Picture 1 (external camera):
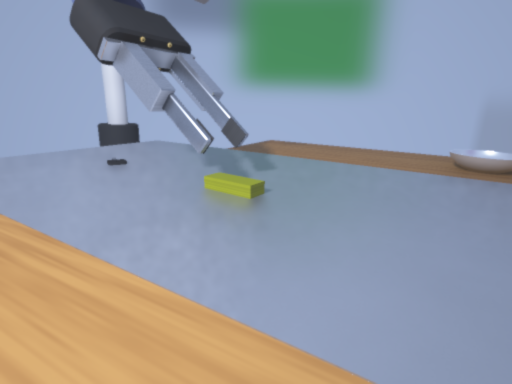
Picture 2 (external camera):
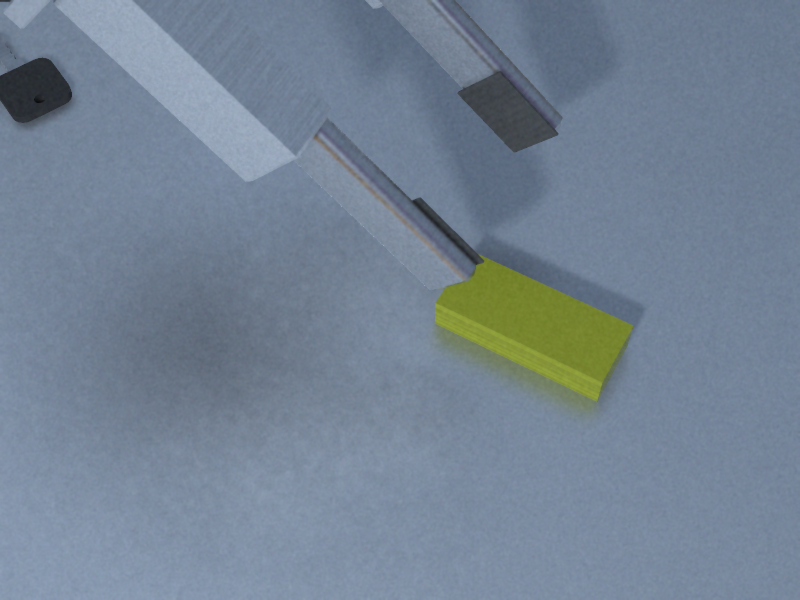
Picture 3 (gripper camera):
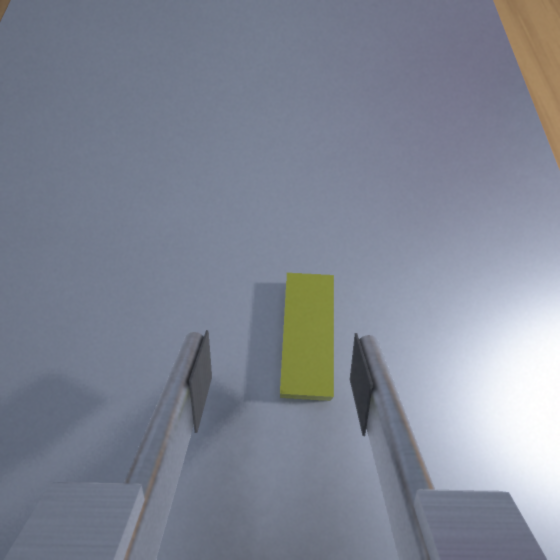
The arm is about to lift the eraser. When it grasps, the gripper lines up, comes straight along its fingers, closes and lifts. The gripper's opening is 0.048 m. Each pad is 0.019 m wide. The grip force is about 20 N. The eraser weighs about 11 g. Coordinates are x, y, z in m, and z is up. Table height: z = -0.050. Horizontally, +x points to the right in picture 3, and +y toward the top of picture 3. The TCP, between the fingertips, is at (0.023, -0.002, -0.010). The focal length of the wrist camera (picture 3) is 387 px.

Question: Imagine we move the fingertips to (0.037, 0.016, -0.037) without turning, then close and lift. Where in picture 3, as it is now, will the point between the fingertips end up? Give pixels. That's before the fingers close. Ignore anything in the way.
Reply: (311, 330)

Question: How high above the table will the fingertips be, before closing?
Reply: 0.013 m

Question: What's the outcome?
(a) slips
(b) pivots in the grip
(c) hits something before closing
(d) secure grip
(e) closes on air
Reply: d
